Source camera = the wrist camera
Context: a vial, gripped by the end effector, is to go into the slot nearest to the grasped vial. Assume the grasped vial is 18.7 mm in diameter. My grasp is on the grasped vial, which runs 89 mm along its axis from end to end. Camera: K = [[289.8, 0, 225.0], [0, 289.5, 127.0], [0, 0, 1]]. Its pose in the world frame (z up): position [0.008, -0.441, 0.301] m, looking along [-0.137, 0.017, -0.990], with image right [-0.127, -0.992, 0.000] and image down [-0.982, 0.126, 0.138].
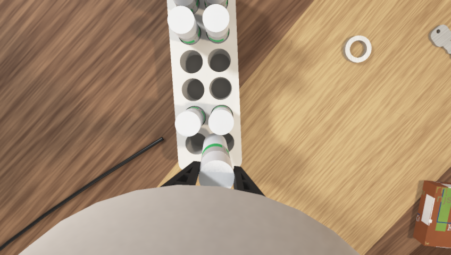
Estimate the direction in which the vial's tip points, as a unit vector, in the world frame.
[0.01, 0.04, -1.00]

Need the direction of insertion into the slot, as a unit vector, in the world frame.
[0.00, 0.00, -1.00]

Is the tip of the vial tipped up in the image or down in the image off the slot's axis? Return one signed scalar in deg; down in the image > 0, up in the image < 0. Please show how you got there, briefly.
Tip at [214, 144]
50 mm back along its center line: [215, 159]
If it were straight, that would be at [212, 158]
The difference has a component of 0.2 px down in the image
At about 1.49 px/mm, that's 0.2 / 1.49 = 0.1 mm
Its tail end leans asin(0.1 / 50) = 0° that way
Final answer: 0

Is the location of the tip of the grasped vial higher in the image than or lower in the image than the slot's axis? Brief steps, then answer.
Tip at [214, 144], slot at [223, 142]
Gap along the axis ≈ 25.1 mm
Pushed straight in, it lands at [215, 138]
Its miss has a component of 3.9 px up in the image
Scale that way ≈ 1.08 px/mm
Offset = 3.9 / 1.08 = 3.6 mm
Final answer: Higher

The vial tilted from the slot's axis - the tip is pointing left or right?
Left

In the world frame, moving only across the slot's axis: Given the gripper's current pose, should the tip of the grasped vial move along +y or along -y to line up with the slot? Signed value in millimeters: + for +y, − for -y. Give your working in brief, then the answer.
Move right ≈ 6.6 mm, along [-0.13, -0.99, 0.00]
Move down in the image ≈ 3.6 mm, along [-0.99, 0.13, 0.00]
y: 6.6 × -0.99 + 3.6 × 0.13 = -6.1 mm
Final answer: -6.1

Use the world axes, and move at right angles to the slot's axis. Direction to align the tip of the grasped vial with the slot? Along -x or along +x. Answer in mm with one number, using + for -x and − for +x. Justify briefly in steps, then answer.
Move right ≈ 6.6 mm, along [-0.13, -0.99, 0.00]
Move down in the image ≈ 3.6 mm, along [-0.99, 0.13, 0.00]
x: 6.6 × -0.13 + 3.6 × -0.99 = -4.4 mm
Final answer: 4.4
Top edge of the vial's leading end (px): [214, 133]
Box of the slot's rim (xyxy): [212, 131, 234, 153]
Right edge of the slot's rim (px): [234, 142]
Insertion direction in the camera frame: [0.00, -0.14, 0.99]
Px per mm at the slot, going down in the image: 1.1
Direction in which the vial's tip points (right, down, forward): [-0.05, -0.14, 0.99]
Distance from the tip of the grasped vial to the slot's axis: 7.5 mm
